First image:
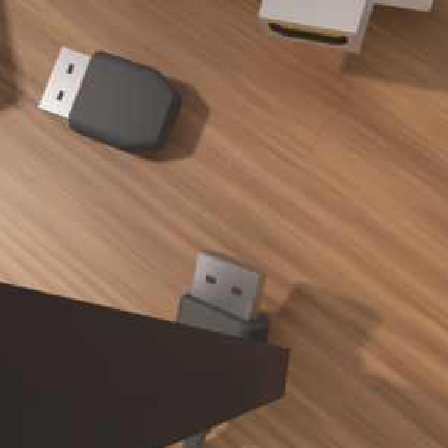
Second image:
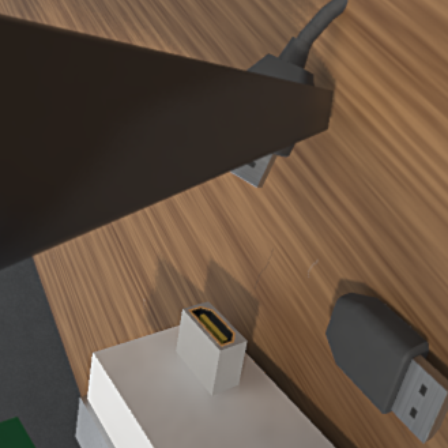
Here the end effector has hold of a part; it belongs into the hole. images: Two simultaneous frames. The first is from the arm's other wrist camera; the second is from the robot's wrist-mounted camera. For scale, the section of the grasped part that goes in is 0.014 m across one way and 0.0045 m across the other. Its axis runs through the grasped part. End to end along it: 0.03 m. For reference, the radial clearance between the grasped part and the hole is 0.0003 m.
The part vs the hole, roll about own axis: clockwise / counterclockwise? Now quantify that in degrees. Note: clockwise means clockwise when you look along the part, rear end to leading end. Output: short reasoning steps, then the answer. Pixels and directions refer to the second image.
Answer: Across its leading end, its midline runs from (216, 161) to (260, 188)
Matched to the hole, that would run from (221, 163) to (255, 187)
So it's rolled about 18° counterclockwise
Answer: 18° counterclockwise
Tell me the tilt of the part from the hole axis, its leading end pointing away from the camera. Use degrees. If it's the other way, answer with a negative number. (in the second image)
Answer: -13
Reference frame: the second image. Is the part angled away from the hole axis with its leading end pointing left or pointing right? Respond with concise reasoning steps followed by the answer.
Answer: Leading end at (238, 174)
20 mm back along its center line: (273, 100)
If it were straight, that would be at (251, 96)
The difference has a component of 22.6 px right
At about 4.22 px/mm, that's 22.6 / 4.22 = 5.4 mm
Its rear end leans asin(5.4 / 20) = 16° that way, so its leading end points left
Answer: left
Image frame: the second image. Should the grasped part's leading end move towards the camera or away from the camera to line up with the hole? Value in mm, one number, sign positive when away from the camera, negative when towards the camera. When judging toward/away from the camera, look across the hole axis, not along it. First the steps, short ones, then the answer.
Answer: The second image: leading end at (238, 174), hole at (214, 324)
The first image: leading end at (235, 261), hole at (308, 35)
Let g be the gap along the axis, d the offset away from the second image's camera, and s the offset to the right in the second image
s ≈ -0.5 mm
In the second image it looks 34.0 mm out along the axis: 0.81 g + 0.59 d = 34.0
In the first image it looks -1.0 mm across the axis (right is positive): 0.9 d - 0.44 s = -1.0
Solving: g = 43.0 mm, d = -1.4 mm
Answer: 1.4
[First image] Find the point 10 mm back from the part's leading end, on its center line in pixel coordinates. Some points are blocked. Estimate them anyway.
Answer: (224, 311)
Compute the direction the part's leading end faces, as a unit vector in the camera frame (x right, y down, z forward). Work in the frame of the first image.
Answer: [0.18, -0.90, -0.39]
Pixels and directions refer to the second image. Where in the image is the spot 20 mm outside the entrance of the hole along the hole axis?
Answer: (225, 256)
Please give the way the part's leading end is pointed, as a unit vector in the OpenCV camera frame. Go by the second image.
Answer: [-0.43, 0.90, 0.03]
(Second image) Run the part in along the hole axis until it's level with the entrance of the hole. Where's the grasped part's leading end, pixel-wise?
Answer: (211, 327)
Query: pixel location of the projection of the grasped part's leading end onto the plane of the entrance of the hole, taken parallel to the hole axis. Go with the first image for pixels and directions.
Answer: (304, 31)
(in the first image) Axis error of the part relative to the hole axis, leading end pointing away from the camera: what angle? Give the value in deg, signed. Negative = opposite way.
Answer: -20
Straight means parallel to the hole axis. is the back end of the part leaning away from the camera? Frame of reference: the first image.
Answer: yes
